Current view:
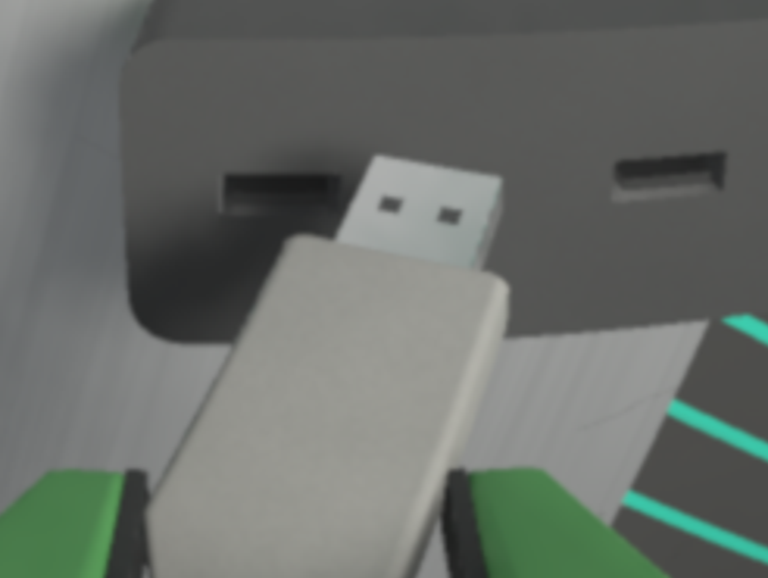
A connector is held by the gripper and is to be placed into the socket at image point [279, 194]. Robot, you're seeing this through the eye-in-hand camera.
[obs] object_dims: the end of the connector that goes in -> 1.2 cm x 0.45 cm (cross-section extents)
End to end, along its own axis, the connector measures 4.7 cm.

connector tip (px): (438, 181)
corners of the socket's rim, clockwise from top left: (218, 172), (341, 172), (341, 214), (219, 214)
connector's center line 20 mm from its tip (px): (367, 353)
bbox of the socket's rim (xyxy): [218, 172, 341, 214]
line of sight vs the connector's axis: 49 deg
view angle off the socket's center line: 24 deg
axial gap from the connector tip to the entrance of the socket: 11.9 mm
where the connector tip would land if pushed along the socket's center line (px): (425, 134)
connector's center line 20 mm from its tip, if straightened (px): (467, 283)
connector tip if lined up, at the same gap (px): (278, 245)

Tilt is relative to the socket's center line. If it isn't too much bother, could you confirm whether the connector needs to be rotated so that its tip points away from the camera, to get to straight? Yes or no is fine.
Yes

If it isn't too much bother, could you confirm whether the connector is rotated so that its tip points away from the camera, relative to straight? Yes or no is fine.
No

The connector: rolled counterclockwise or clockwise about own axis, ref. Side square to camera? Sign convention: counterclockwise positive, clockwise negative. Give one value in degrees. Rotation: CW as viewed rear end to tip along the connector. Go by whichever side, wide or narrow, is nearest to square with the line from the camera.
+15

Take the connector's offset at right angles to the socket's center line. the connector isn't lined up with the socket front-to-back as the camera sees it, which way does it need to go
back, away from the camera

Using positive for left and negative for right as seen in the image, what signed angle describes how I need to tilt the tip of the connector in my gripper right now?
24°
